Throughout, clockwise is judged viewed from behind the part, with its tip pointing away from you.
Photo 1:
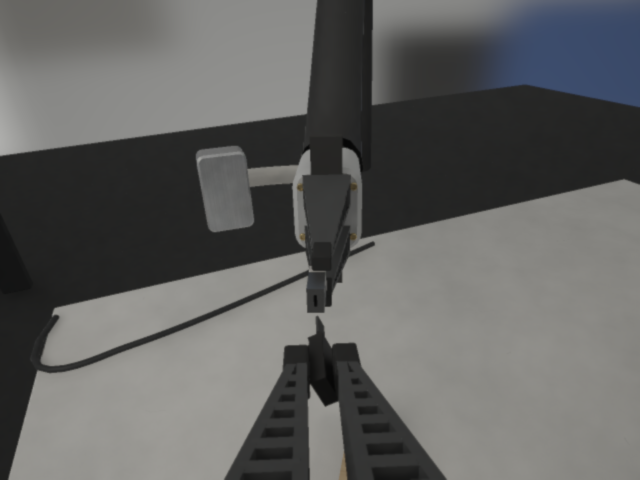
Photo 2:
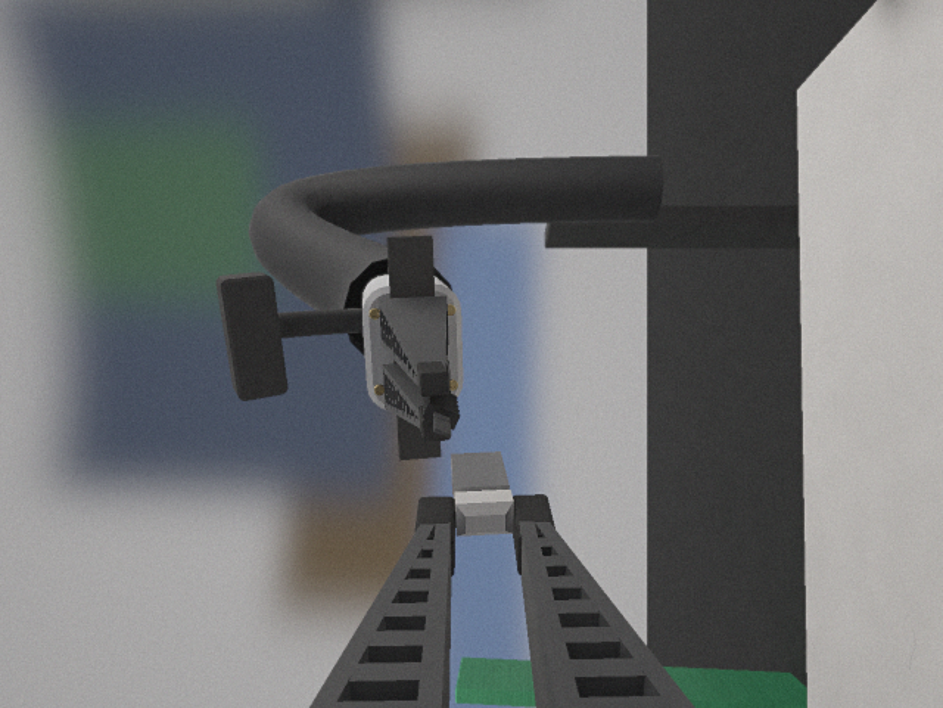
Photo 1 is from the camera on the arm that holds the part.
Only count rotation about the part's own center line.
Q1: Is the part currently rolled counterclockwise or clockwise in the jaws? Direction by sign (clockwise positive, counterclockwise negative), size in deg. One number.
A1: -25.2
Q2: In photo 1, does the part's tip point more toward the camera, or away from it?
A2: Away
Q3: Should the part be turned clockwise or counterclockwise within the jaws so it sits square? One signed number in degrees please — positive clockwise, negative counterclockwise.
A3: 25.2
